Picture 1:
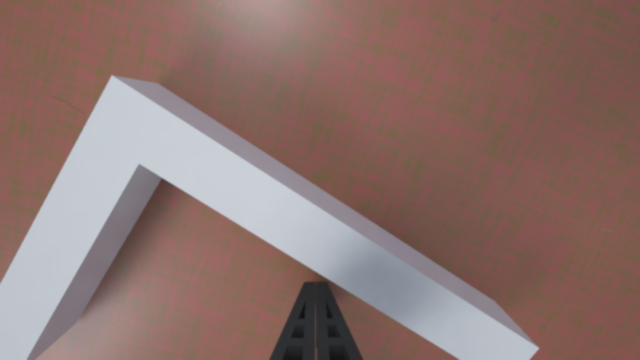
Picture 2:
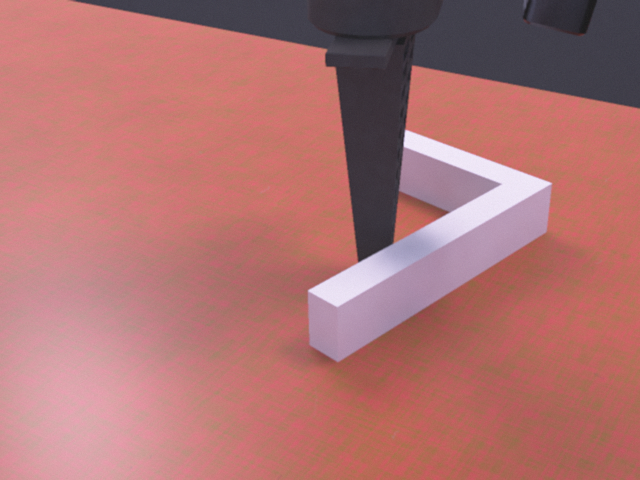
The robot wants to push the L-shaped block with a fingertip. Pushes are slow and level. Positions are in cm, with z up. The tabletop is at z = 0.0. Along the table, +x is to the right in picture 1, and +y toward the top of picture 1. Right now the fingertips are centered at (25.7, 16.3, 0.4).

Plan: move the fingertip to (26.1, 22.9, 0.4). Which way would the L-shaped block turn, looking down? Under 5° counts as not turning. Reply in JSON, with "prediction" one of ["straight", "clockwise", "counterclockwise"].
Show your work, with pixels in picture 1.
The push goes from (315, 299) to (324, 135).
In picture 1, it goes mostly up.
The center of mass is at (240, 235). Projected to the push's height, it's at (245, 226).
The push's line passes right of the center of mass.
Pushing up, right of the center of mass, turns it counterclockwise.
Answer: {"prediction": "counterclockwise"}
